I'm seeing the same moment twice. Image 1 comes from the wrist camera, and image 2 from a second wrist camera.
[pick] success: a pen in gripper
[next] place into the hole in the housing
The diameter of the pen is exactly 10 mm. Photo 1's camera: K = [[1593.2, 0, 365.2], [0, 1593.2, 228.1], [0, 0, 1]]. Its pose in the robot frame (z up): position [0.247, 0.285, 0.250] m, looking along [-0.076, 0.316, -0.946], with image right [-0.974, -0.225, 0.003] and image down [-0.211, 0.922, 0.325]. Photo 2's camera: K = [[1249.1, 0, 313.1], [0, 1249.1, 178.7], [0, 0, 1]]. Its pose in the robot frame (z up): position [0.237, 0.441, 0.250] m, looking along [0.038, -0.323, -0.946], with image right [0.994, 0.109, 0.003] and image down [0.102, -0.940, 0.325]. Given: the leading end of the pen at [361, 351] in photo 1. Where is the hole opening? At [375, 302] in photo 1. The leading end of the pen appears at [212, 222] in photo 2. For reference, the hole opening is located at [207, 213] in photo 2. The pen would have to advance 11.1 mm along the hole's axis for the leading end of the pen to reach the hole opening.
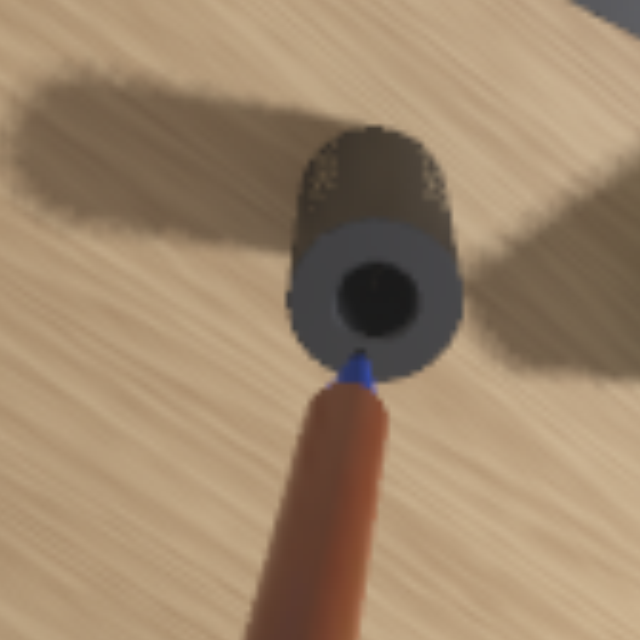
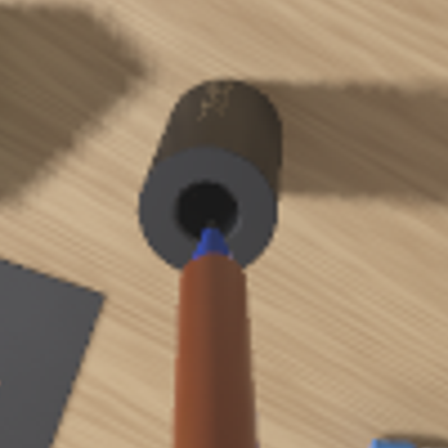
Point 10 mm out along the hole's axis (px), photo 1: [376, 330]
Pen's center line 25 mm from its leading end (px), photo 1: [345, 427]
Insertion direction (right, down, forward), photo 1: [0.00, -0.33, 0.95]
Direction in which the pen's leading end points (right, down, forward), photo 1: [0.07, -0.28, 0.96]
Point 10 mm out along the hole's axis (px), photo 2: [203, 234]
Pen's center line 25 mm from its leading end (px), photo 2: [213, 289]
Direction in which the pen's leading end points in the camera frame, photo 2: [-0.08, -0.36, 0.93]
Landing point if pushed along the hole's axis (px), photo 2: [216, 199]
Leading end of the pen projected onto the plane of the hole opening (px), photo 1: [361, 318]
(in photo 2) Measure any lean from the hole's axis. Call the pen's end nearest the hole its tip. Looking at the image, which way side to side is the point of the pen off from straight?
Left
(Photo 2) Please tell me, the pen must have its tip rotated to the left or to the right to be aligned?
To the right.
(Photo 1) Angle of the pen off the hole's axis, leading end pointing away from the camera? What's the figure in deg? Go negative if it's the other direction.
3
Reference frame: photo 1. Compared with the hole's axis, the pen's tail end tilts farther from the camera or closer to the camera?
Closer
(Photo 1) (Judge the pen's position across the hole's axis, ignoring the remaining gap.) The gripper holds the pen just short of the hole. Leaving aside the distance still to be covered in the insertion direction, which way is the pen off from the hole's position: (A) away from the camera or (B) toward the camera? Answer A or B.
A
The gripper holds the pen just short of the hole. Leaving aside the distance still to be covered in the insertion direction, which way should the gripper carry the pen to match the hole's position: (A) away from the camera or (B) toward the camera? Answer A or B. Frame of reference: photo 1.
B
